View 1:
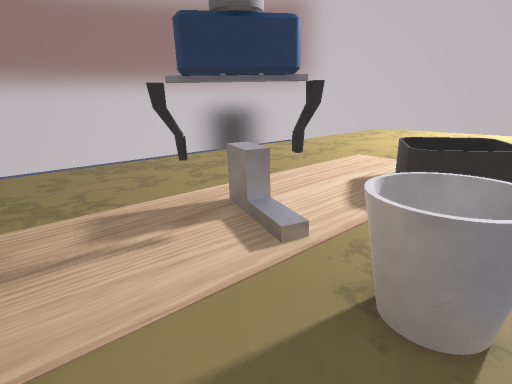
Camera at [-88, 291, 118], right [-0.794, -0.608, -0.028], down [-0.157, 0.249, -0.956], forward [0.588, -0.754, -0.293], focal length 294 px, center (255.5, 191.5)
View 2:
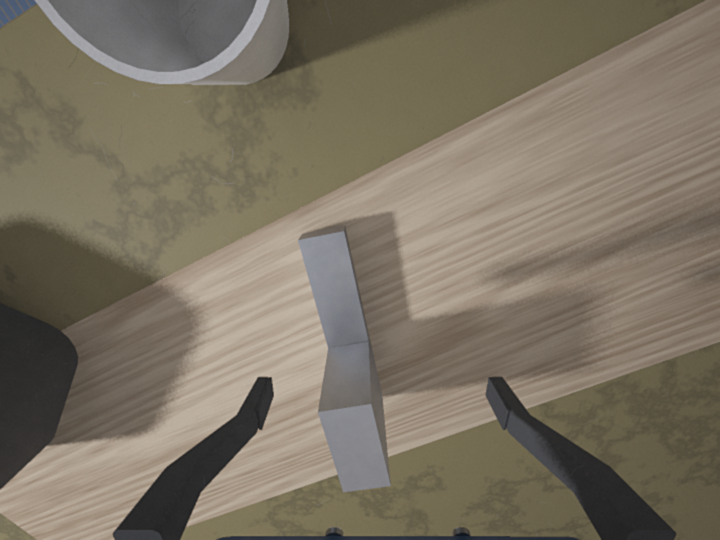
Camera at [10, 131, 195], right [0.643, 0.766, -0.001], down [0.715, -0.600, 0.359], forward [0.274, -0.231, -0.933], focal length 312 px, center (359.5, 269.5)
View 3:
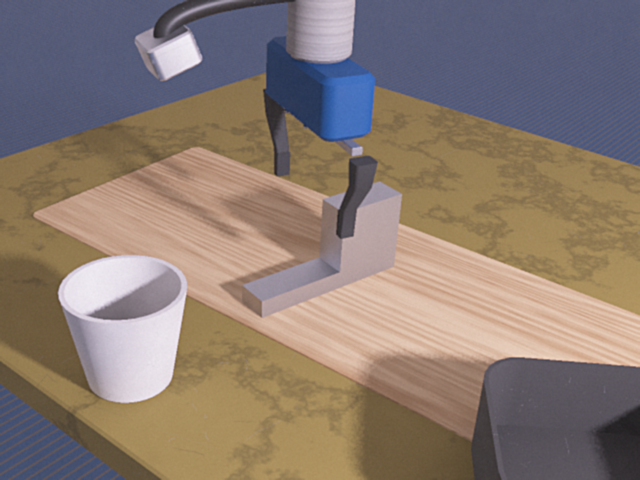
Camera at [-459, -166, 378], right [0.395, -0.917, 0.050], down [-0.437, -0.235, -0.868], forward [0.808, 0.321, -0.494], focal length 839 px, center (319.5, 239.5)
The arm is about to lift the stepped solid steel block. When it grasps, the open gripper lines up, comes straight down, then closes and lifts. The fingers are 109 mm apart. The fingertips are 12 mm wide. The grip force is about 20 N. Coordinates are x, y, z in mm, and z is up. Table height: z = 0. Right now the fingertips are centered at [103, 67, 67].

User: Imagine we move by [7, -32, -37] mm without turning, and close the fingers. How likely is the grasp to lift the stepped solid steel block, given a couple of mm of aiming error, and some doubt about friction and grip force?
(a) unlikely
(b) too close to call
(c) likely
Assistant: c

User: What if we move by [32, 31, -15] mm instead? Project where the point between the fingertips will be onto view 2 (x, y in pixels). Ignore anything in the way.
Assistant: [458, 373]

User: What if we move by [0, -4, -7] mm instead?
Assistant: [372, 380]
